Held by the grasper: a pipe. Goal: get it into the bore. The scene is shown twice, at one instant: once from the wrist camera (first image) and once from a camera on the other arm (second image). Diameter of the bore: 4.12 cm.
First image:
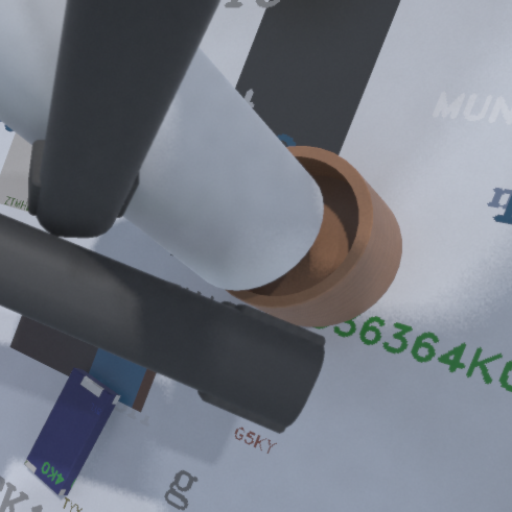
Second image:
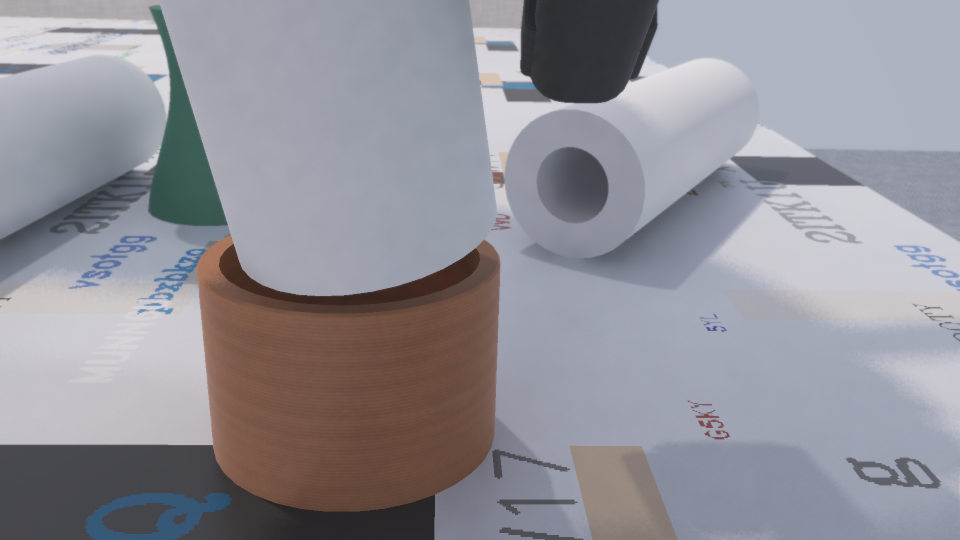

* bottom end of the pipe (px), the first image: [251, 226]
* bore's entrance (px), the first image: [280, 225]
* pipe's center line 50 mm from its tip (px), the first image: [151, 131]
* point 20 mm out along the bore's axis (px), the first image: [252, 204]
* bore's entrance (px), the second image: [352, 255]
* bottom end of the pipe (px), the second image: [368, 225]
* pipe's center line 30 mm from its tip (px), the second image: [326, 31]
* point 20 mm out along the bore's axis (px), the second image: [348, 131]
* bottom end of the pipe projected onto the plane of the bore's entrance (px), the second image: [369, 265]
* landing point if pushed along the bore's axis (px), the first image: [260, 232]
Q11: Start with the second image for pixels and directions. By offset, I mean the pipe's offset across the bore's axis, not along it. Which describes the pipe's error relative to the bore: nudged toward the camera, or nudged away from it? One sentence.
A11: It's nudged toward the camera.
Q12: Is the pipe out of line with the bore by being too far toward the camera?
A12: Yes
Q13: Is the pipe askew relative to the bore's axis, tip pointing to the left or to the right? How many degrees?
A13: right, 10°
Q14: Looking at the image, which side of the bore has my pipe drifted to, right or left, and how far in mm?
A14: Right, 2.7 mm
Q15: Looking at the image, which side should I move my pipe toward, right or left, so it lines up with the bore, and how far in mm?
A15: Left, 2.7 mm
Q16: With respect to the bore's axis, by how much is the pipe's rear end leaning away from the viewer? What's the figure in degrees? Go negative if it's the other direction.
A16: -9
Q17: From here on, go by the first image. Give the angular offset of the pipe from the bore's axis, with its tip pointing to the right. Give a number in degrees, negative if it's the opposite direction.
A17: 4
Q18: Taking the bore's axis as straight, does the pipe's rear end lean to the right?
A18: no
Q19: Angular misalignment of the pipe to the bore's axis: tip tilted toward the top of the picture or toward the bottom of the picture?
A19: down
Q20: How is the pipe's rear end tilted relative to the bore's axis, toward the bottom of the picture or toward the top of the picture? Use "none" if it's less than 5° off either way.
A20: up
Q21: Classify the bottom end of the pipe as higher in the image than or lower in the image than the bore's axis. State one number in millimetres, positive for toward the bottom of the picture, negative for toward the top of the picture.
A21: 0.6
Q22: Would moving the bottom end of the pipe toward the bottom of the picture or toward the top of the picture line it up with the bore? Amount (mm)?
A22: up, 0.6 mm
